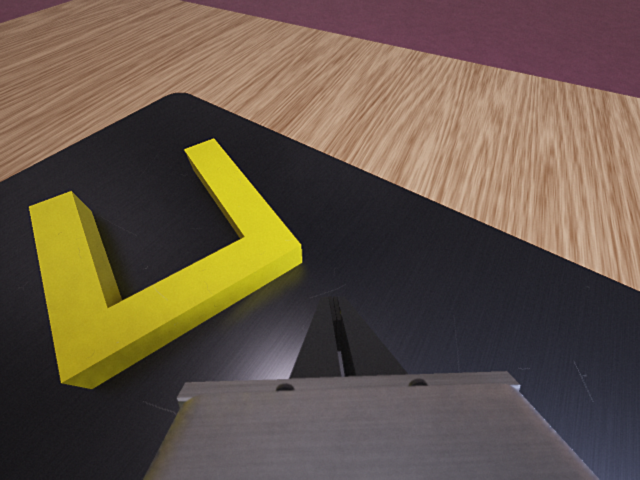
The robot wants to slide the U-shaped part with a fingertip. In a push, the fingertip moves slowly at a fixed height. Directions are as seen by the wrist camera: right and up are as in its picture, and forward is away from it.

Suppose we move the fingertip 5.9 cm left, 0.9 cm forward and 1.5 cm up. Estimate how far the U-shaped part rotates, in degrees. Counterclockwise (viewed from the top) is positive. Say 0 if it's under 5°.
0

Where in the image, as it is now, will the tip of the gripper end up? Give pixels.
(215, 277)

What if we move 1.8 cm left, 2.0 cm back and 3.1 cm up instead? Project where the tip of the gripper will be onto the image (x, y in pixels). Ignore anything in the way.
(288, 246)
